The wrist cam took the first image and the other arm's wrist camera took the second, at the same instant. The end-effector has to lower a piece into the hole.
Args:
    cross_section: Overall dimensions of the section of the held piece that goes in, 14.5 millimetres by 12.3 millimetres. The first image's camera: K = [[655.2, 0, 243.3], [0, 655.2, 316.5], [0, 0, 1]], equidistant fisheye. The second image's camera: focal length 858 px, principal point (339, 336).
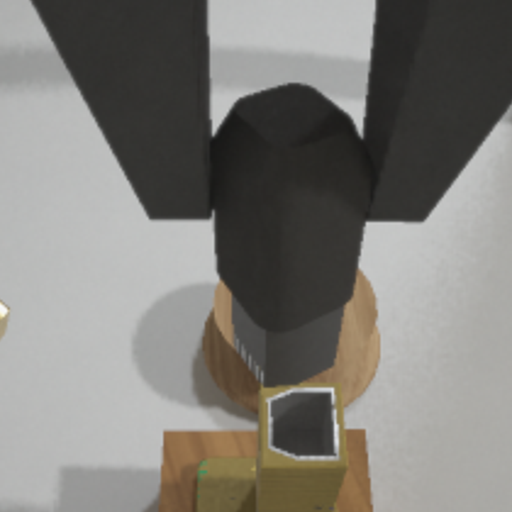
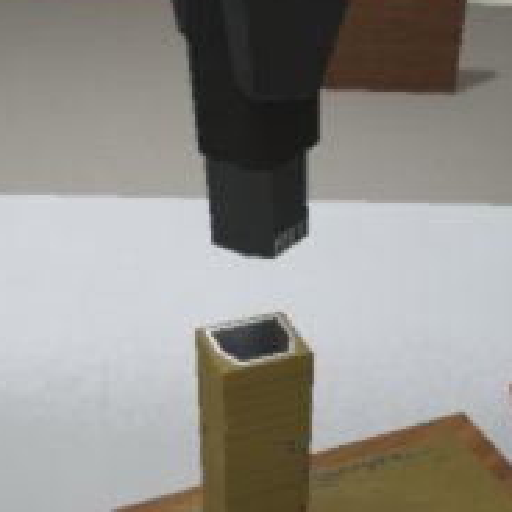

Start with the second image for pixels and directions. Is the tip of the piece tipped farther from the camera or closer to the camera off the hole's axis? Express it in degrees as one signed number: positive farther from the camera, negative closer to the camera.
1

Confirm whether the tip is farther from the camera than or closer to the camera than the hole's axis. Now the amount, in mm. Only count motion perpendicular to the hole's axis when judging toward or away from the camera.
closer, 5.4 mm

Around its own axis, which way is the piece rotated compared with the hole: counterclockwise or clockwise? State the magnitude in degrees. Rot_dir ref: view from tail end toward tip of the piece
counterclockwise, 30 degrees
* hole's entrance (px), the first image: (302, 423)
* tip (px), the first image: (279, 351)
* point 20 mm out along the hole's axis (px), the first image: (311, 371)
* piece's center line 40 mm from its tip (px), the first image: (290, 156)
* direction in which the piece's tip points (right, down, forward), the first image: [0.01, 0.64, 0.77]
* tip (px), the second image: (264, 238)
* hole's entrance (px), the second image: (254, 340)
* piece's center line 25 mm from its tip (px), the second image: (257, 104)
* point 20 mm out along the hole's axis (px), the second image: (254, 253)
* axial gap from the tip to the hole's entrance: 26.1 mm
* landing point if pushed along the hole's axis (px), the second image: (263, 355)
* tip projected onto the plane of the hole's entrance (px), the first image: (274, 422)
